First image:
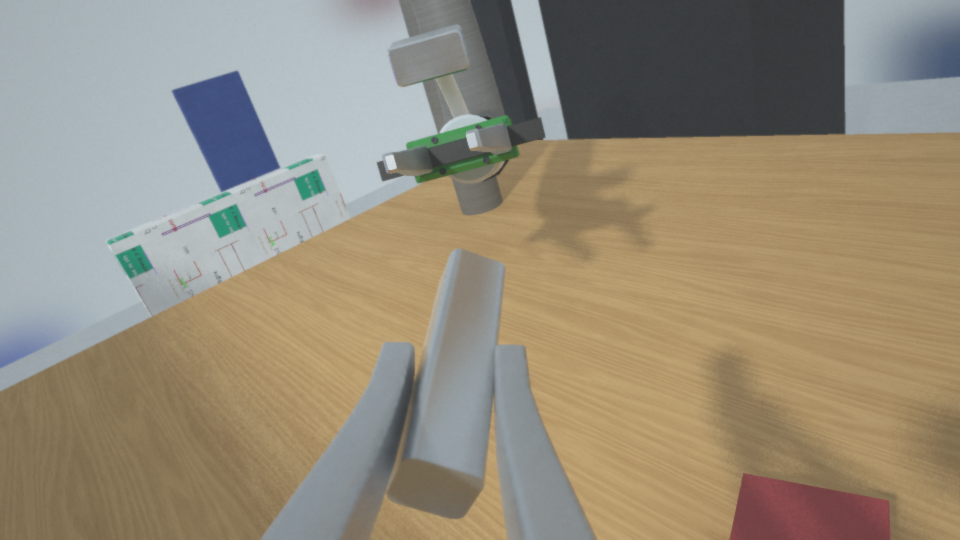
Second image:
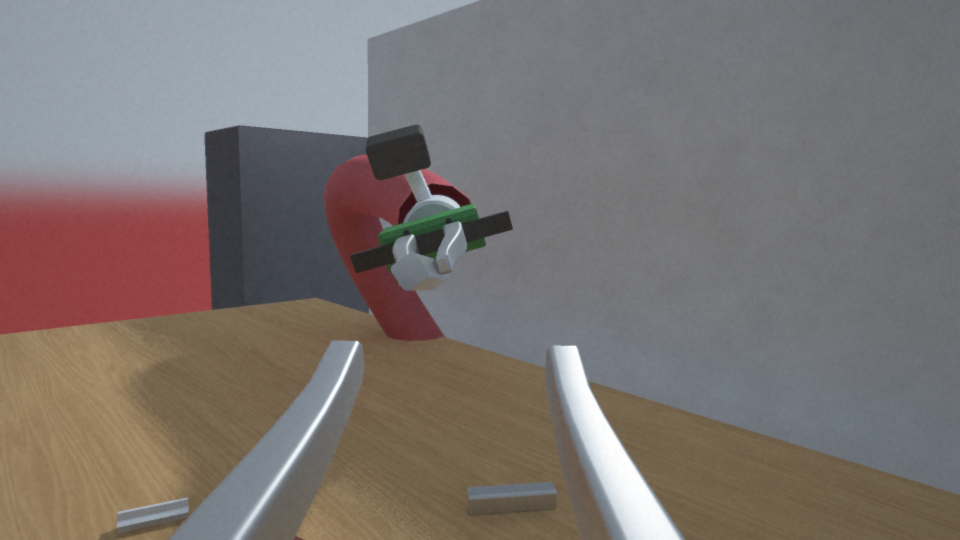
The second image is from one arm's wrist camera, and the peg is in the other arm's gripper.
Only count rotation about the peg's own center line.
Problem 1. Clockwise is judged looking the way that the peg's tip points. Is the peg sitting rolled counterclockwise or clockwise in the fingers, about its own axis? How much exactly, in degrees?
Clockwise, 19 degrees
